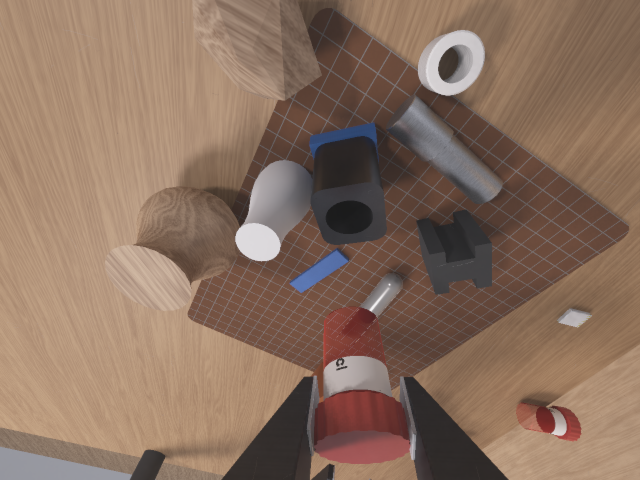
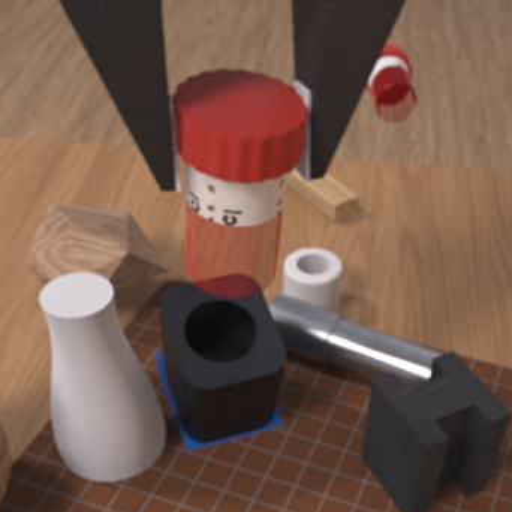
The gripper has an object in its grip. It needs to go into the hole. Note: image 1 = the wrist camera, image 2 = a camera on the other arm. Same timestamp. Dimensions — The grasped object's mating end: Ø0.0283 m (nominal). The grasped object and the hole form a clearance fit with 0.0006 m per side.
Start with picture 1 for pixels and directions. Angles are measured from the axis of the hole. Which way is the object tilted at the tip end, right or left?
Left
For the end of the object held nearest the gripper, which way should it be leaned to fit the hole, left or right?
left
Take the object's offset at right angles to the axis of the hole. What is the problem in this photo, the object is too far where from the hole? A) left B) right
A
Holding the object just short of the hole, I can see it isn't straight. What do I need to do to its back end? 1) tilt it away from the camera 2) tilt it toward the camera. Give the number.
1
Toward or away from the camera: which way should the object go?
Toward the camera
